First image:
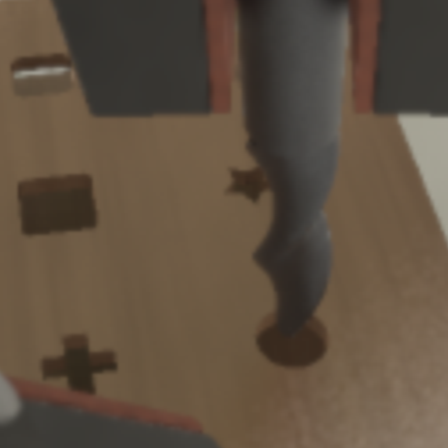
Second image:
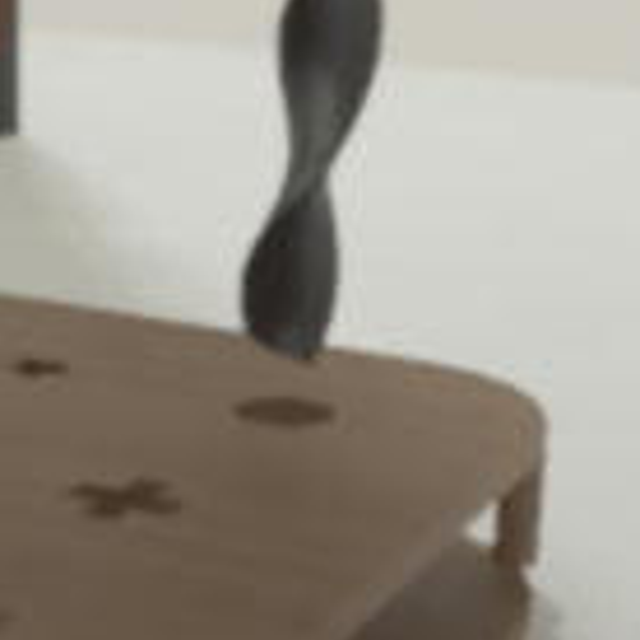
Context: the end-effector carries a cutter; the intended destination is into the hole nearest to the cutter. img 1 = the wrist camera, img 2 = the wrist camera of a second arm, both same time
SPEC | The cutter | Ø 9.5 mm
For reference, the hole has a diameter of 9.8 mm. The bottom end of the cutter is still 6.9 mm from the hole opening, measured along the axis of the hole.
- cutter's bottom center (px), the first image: (292, 303)
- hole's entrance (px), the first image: (292, 337)
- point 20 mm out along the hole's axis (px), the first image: (307, 238)
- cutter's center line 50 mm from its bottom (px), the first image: (292, 65)
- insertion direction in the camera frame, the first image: [-0.09, 0.62, 0.78]
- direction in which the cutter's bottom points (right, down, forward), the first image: [0.00, 0.45, 0.90]
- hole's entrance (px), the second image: (284, 411)
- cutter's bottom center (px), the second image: (279, 342)
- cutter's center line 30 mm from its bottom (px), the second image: (329, 36)
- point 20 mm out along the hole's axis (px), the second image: (292, 205)
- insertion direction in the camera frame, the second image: [-0.06, 0.98, 0.21]
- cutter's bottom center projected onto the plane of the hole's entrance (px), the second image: (276, 412)
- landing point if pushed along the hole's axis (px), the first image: (287, 335)

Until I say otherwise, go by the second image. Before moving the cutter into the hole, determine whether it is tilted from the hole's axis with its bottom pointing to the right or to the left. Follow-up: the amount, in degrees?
left, 6°

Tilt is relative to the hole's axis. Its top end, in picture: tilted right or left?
right

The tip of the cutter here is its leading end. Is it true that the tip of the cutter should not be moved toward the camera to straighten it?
No

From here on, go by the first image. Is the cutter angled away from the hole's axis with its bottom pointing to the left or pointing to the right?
right

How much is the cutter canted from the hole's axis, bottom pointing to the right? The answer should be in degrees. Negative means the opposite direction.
4
